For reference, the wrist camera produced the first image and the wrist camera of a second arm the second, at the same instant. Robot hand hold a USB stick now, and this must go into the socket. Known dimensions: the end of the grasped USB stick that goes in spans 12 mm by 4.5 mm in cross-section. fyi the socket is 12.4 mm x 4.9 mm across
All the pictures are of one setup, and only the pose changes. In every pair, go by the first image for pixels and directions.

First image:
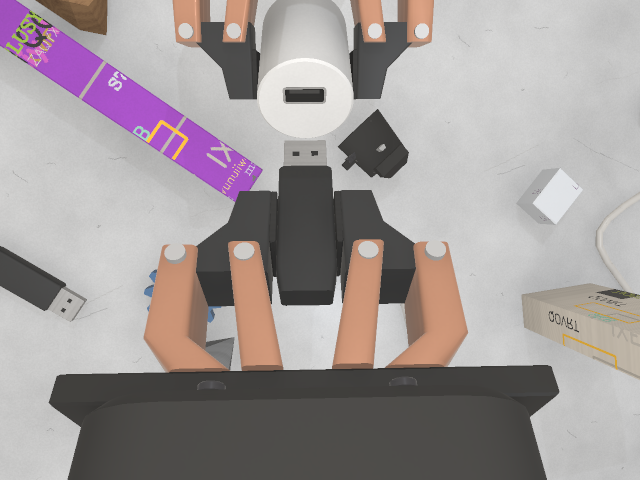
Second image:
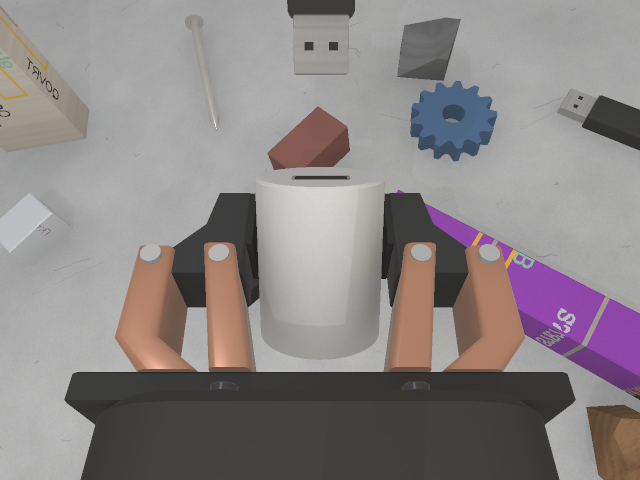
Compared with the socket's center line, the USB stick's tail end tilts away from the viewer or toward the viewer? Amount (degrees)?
0°
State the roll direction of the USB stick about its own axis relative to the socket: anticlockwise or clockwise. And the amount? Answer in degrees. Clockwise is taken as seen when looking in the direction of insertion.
0°
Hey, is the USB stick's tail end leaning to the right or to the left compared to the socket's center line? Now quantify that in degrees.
0°
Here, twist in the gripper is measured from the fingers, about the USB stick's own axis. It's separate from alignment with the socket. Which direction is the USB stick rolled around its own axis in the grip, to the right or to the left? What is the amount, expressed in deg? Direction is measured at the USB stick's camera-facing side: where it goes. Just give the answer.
0°
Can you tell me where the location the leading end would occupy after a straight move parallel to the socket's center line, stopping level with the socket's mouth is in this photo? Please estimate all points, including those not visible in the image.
(304, 95)

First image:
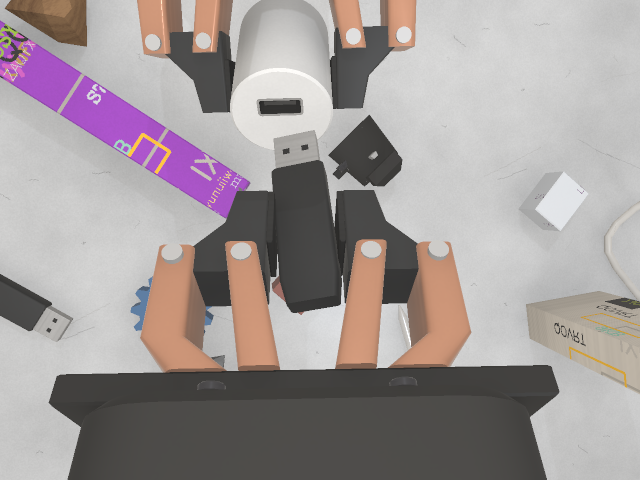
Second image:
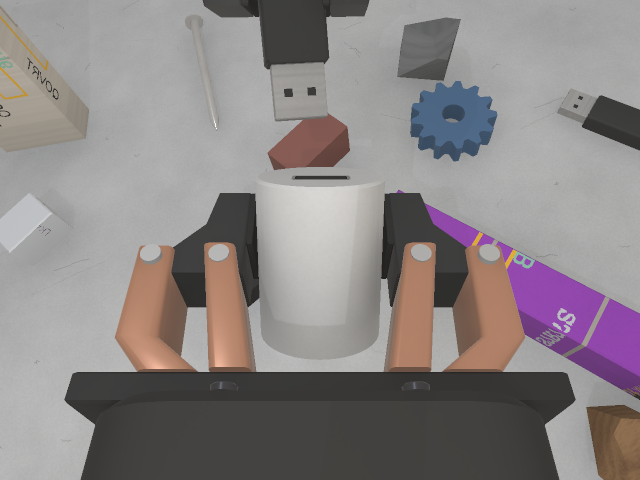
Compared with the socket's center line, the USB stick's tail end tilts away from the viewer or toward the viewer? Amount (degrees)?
away, 7°
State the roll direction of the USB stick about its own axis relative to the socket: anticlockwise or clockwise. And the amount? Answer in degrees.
anticlockwise, 10°
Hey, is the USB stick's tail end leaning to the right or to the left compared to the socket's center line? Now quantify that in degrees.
right, 5°
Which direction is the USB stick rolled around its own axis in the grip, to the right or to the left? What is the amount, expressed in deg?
left, 11°
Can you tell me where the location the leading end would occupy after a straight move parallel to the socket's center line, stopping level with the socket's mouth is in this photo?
(295, 108)

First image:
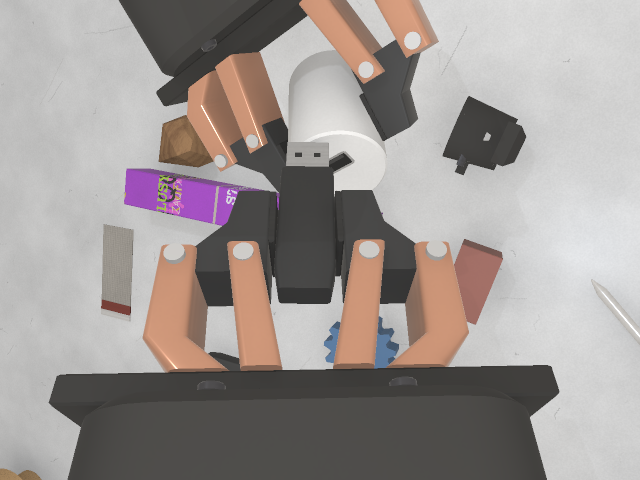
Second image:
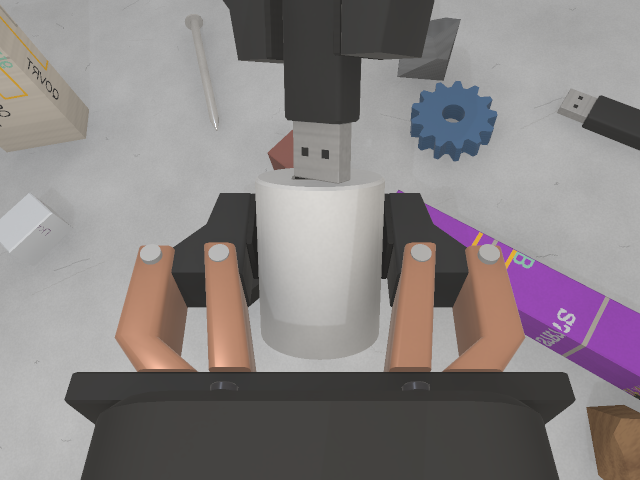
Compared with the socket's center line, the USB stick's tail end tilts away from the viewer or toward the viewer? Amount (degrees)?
toward, 2°
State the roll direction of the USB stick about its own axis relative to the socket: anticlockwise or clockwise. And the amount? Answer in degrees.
clockwise, 37°
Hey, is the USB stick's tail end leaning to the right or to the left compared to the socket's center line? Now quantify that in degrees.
left, 2°
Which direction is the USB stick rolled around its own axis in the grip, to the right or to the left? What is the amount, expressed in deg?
0°
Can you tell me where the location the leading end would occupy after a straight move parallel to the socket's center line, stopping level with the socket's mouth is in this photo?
(308, 143)

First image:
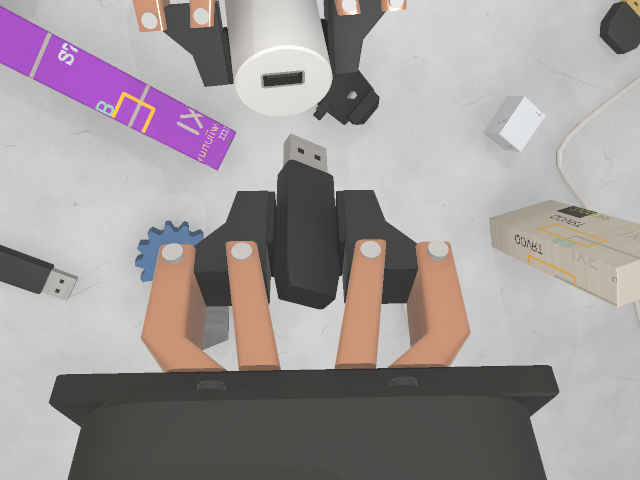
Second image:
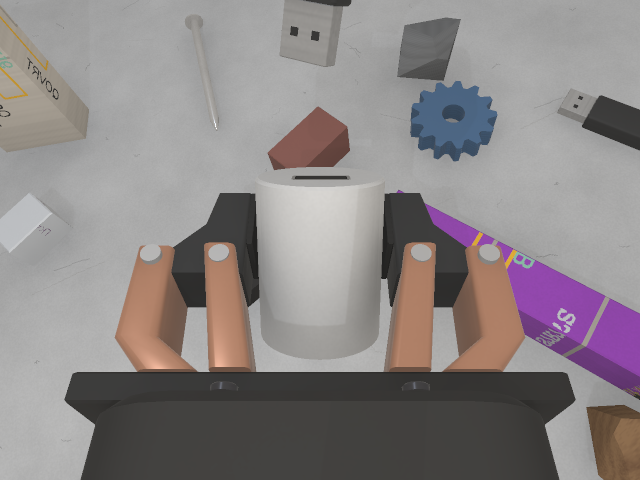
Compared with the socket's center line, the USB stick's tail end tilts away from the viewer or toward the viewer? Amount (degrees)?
toward, 13°
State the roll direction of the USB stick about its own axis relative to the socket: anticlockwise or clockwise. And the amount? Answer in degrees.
clockwise, 29°
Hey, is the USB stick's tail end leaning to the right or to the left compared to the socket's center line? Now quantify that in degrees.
left, 7°
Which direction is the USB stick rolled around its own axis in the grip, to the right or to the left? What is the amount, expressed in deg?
right, 29°
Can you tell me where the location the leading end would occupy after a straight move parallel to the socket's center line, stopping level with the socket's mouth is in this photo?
(293, 76)
